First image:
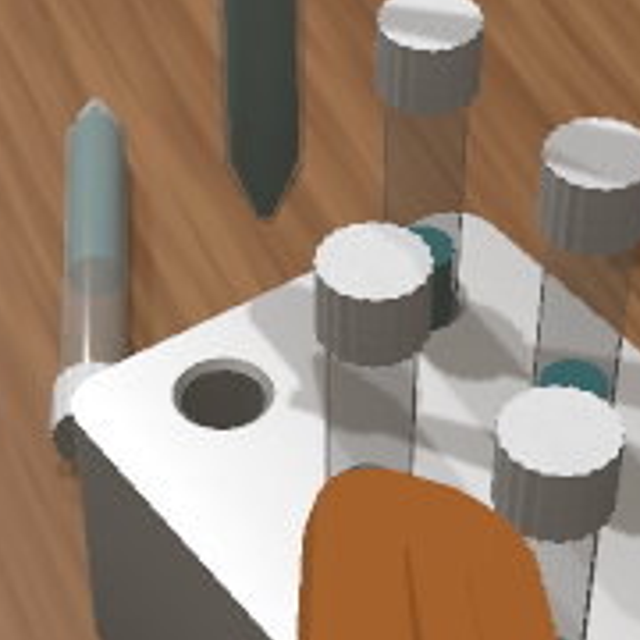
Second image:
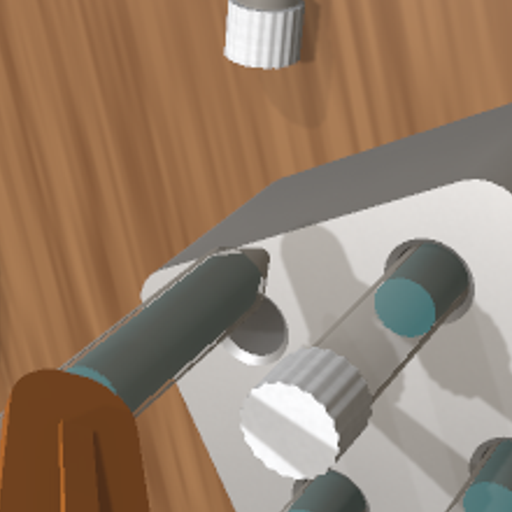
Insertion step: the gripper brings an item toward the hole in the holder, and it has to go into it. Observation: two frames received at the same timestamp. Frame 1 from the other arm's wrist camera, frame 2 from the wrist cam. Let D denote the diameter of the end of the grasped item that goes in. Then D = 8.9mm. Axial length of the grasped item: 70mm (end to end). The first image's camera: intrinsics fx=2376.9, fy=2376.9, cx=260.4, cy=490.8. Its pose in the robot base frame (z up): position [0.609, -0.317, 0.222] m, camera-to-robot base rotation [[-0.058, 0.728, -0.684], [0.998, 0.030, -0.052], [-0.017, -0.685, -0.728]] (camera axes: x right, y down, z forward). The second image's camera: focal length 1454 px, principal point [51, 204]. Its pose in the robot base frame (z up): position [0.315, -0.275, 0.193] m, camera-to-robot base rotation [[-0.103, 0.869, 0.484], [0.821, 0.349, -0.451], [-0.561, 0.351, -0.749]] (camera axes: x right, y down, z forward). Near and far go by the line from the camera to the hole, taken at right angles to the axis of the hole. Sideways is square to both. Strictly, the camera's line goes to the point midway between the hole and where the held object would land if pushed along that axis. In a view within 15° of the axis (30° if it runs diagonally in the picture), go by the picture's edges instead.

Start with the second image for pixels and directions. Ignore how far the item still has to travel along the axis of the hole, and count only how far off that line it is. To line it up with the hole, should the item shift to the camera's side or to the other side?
the other side
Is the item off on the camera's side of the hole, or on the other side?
the camera's side
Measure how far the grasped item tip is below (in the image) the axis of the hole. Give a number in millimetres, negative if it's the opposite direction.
-5.7
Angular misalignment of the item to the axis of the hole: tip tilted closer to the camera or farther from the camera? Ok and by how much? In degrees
0 deg
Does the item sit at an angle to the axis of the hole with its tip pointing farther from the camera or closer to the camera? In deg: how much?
0 deg
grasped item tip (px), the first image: [265, 217]
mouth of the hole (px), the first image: [223, 393]
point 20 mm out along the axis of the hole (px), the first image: [217, 256]
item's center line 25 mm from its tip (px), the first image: [261, 34]
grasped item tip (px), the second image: [261, 256]
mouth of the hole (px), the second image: [249, 326]
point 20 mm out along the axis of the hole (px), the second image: [175, 393]
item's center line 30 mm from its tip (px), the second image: [133, 363]
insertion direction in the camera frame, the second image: [0.56, -0.35, 0.75]
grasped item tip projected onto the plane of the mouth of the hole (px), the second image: [300, 224]
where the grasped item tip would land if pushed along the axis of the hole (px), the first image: [266, 288]
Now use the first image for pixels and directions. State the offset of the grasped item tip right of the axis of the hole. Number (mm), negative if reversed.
5.3
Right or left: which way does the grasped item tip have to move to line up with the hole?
left
